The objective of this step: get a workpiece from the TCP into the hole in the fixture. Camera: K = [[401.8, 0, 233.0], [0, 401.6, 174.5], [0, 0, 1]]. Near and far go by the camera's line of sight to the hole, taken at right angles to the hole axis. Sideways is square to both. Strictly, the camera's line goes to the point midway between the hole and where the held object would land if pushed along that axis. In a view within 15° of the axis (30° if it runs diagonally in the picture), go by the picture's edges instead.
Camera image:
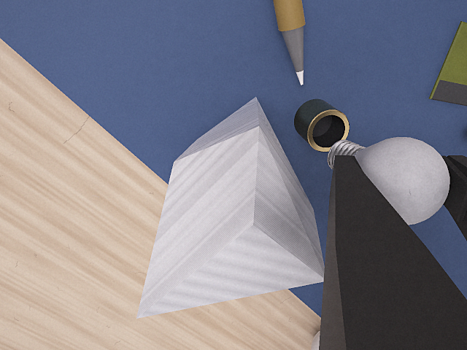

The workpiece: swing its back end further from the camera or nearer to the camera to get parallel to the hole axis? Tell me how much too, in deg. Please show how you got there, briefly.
Leading end at (339, 154)
30 mm back along its center line: (395, 179)
If it were straight, that would be at (376, 187)
The difference has a component of 9.5 px further from the camera
At about 2.14 px/mm, that's 9.5 / 2.14 = 4.4 mm
Its back end leans asin(4.4 / 30) = 8° that way, so its leading end points nearer to the camera
=> nearer, 8°

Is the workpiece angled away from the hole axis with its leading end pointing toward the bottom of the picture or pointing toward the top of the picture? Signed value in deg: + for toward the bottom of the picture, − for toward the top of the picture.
13

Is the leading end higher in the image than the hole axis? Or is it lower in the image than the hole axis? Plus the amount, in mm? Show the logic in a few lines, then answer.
Leading end at (339, 154), hole at (328, 131)
Gap along the axis ≈ 13.3 mm
Pushed straight in, it lands at (326, 143)
Its miss has a component of 10.5 px toward the bottom of the picture
Scale that way ≈ 2.28 px/mm
Offset = 10.5 / 2.28 = 4.6 mm
=> lower, 4.6 mm

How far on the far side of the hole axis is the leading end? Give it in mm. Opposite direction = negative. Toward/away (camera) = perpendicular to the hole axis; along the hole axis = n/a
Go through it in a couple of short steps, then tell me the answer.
Leading end at (339, 154), hole at (328, 131)
Gap along the axis ≈ 13.3 mm
Pushed straight in, it lands at (326, 143)
Its miss has a component of 6.0 px further from the camera
Scale that way ≈ 1.89 px/mm
Offset = 6.0 / 1.89 = 3.2 mm
=> 3.2
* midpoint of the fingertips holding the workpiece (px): (392, 172)
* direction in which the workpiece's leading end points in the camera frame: [-0.45, -0.33, 0.83]
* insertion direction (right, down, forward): [-0.21, -0.44, 0.88]
